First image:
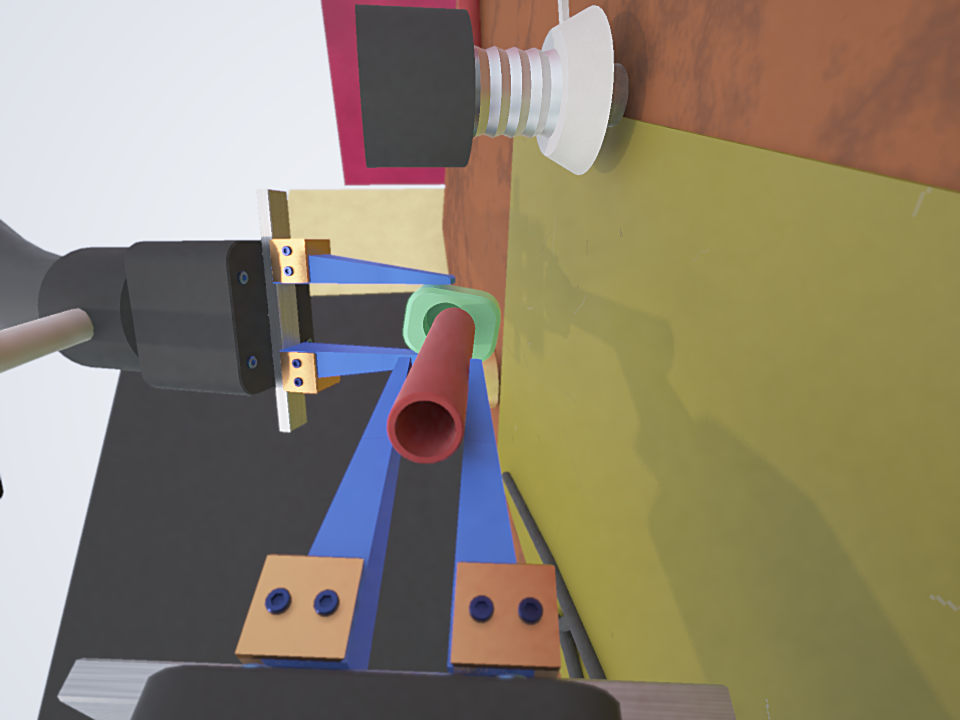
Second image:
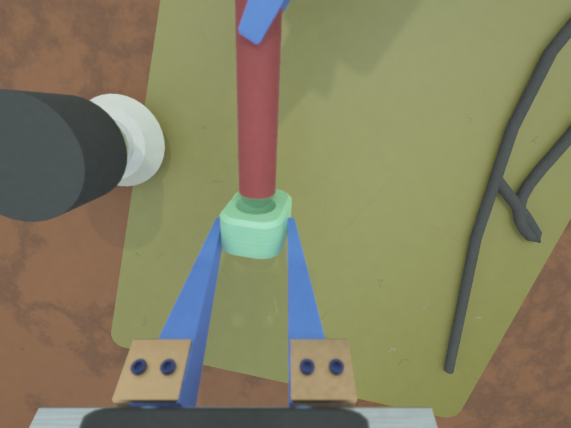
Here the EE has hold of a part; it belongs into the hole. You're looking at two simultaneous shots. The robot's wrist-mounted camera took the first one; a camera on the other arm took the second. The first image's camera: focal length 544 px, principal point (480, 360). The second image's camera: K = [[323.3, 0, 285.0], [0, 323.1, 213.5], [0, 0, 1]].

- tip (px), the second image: (257, 191)
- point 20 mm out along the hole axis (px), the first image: (440, 337)
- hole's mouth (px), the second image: (255, 204)
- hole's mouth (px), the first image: (445, 325)
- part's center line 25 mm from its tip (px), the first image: (449, 345)
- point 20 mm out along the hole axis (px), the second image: (256, 159)
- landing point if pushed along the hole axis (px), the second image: (257, 201)

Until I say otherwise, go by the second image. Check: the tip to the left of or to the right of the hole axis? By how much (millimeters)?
right, 0.5 mm
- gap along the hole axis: 4.7 mm

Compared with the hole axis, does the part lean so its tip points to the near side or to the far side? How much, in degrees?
near side, 1°
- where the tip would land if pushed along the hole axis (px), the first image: (455, 325)

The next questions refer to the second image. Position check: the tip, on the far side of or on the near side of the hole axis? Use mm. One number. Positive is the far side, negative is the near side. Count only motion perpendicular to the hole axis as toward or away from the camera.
3.5

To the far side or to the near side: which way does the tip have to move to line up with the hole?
near side
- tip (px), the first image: (454, 328)
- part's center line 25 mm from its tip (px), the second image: (257, 132)
